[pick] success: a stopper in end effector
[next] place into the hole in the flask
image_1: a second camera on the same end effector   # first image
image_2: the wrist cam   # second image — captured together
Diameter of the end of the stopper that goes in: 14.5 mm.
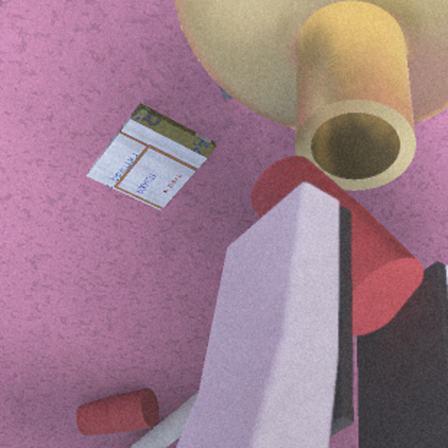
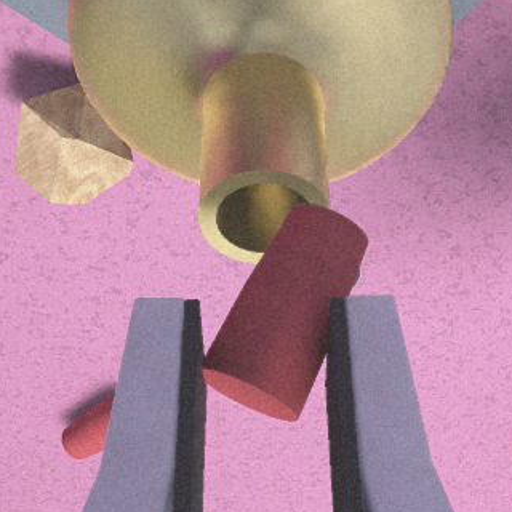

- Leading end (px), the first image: (282, 186)
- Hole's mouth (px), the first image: (355, 147)
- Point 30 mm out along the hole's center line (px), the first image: (361, 282)
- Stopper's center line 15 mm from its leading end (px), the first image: (334, 244)
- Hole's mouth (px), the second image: (265, 219)
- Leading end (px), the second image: (329, 226)
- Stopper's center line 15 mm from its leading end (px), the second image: (285, 316)
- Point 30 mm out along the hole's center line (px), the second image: (267, 375)
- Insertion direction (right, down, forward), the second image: [-0.04, -0.78, 0.62]
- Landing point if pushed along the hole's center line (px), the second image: (326, 182)
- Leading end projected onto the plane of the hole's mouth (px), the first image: (284, 147)
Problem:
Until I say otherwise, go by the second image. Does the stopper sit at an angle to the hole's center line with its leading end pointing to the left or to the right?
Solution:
Right
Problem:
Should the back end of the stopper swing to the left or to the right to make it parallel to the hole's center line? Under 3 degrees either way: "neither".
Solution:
Right
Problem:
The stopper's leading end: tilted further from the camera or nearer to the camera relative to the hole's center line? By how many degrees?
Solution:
21 degrees nearer
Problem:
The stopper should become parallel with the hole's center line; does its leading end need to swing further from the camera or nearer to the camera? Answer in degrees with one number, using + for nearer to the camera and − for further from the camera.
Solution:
-21
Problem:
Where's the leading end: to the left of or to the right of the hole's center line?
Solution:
Right
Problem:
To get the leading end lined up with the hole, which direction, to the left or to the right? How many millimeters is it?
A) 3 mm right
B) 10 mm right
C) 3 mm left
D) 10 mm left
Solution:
D
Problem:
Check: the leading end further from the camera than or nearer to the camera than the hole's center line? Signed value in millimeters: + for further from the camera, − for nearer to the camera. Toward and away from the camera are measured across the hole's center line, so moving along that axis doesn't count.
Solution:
-7
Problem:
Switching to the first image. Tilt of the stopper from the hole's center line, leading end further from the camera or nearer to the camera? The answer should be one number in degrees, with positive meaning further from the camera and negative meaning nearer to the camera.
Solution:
-1
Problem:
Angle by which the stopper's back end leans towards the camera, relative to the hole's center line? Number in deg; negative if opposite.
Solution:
-1
